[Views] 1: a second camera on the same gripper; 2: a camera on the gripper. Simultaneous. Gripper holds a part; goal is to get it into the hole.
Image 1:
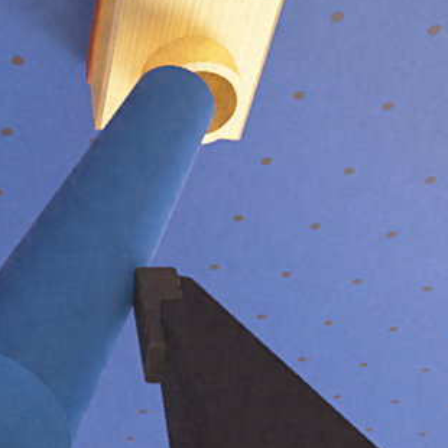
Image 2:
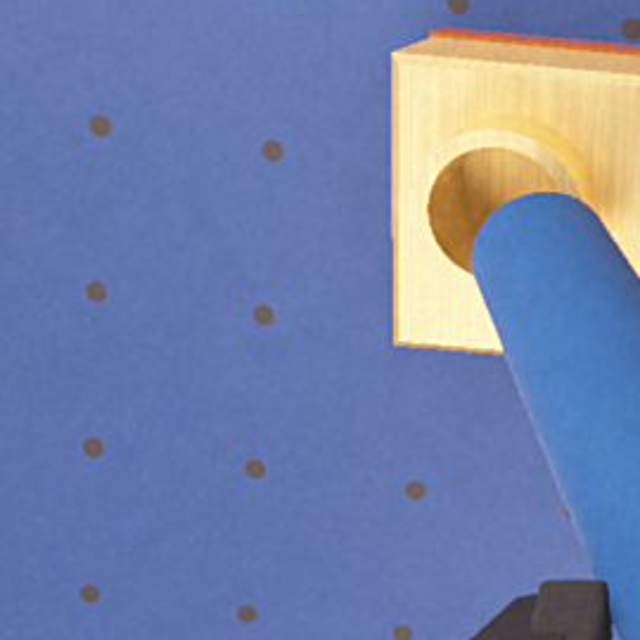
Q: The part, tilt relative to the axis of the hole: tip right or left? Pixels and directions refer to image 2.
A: Left
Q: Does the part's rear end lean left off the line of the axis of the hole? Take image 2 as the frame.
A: No
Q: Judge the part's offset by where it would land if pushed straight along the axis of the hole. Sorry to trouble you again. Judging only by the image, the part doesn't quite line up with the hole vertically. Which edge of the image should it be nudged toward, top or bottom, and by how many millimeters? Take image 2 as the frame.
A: Top, 4.6 mm
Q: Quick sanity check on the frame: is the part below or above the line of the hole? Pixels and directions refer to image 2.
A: Below
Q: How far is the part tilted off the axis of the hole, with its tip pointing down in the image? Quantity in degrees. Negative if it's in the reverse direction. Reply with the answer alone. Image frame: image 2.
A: -9.8
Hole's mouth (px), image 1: (196, 105)
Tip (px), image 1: (172, 104)
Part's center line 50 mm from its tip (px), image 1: (112, 209)
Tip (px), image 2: (542, 256)
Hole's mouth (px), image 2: (496, 215)
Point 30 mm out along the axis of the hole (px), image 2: (444, 274)
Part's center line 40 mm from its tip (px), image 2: (618, 399)
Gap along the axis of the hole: 6.2 mm
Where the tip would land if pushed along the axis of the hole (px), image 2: (549, 245)
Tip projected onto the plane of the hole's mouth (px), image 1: (168, 90)
